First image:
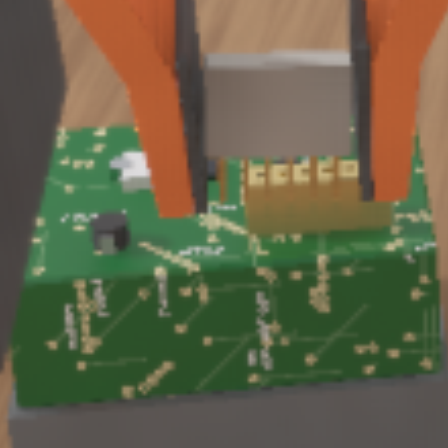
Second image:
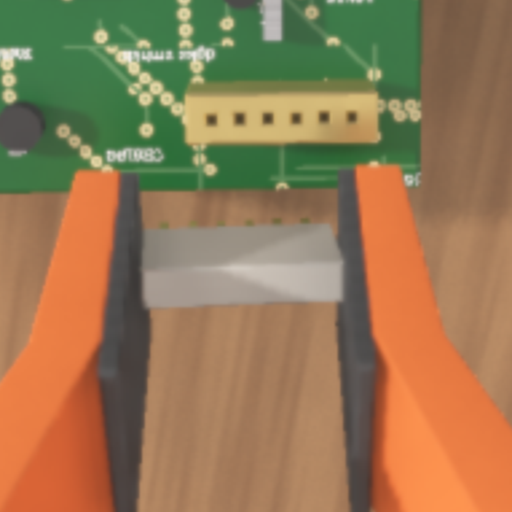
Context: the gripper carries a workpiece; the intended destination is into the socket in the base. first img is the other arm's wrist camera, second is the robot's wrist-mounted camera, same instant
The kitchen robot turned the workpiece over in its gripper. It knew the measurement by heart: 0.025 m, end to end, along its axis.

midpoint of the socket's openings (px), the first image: (317, 170)
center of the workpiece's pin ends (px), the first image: (279, 198)
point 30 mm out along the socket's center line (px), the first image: (306, 1)
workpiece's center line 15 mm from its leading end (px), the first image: (278, 114)
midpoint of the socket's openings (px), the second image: (282, 118)
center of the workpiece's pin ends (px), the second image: (234, 224)
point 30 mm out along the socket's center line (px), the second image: (286, 170)
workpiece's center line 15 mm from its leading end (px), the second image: (239, 260)
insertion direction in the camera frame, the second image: [-0.03, -0.27, 0.96]
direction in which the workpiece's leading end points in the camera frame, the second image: [-0.08, -0.30, 0.95]
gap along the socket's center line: 2.6 mm
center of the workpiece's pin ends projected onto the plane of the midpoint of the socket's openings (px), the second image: (235, 219)
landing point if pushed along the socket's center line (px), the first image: (280, 213)
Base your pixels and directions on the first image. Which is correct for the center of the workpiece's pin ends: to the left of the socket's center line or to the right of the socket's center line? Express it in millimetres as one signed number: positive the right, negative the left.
-6.2
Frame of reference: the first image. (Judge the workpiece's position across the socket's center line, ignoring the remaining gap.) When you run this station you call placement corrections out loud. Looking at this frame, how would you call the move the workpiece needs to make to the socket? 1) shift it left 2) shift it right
2
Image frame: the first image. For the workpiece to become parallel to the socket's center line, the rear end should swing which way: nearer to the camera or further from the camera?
further
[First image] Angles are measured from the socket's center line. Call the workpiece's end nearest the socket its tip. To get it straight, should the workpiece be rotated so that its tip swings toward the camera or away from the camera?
Toward the camera
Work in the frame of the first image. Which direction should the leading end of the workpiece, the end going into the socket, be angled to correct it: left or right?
right
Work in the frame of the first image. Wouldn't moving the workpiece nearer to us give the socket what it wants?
No
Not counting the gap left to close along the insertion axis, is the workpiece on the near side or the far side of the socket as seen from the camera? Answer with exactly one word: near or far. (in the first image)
near
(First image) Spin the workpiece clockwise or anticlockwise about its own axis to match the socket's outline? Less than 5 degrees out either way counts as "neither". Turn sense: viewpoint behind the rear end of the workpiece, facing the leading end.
neither
